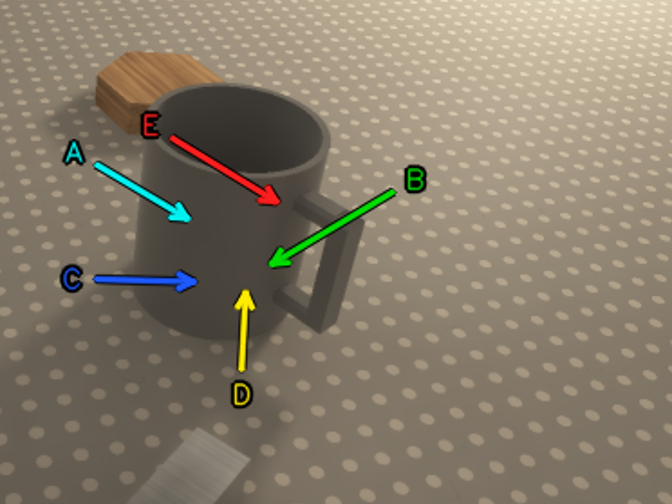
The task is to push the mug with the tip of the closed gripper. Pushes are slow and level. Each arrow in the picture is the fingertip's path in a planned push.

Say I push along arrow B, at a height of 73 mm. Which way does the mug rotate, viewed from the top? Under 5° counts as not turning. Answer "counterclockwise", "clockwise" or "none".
clockwise
